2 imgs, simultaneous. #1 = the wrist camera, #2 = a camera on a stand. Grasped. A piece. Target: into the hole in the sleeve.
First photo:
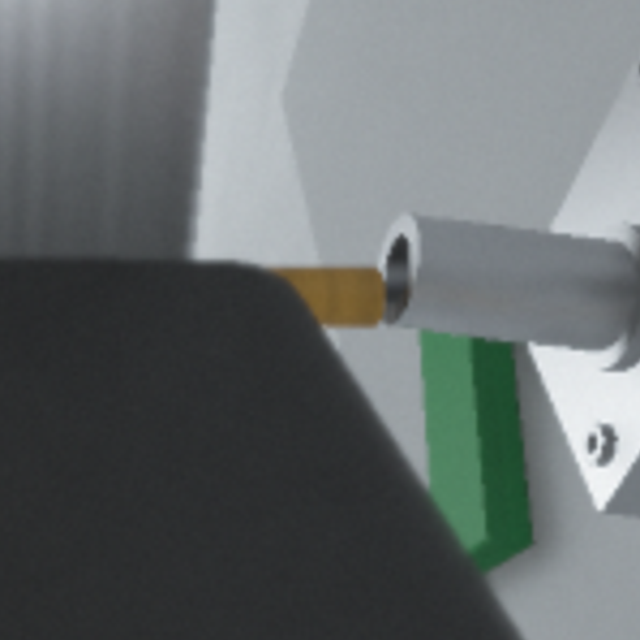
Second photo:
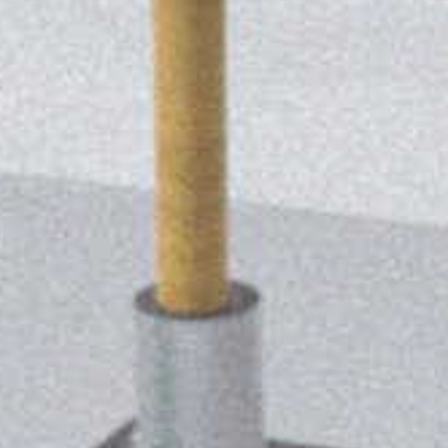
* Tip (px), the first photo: (374, 297)
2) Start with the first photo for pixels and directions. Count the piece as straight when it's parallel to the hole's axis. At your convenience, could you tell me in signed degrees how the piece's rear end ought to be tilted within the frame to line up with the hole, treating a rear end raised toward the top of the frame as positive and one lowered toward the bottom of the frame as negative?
+7°
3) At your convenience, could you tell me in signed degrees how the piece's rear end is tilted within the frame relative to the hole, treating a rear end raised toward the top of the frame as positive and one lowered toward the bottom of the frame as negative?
-7°
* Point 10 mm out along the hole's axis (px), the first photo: (310, 258)
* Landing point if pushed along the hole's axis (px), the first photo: (388, 298)
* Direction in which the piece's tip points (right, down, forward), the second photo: [-0.01, 0.87, 0.50]
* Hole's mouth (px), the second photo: (197, 298)
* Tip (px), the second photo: (192, 295)
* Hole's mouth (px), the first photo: (396, 269)
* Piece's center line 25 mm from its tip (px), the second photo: (189, 63)
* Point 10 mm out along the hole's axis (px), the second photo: (194, 204)
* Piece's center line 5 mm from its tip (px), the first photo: (331, 296)
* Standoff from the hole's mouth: 1.7 mm
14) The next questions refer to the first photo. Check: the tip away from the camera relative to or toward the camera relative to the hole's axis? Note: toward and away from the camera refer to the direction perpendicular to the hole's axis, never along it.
Away
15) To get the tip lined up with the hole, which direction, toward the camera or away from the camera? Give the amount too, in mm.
Toward, 1.0 mm
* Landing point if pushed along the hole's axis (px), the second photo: (193, 311)
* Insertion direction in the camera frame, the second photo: [0.02, 0.92, 0.39]
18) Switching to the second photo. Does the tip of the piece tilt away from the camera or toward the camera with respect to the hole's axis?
Away
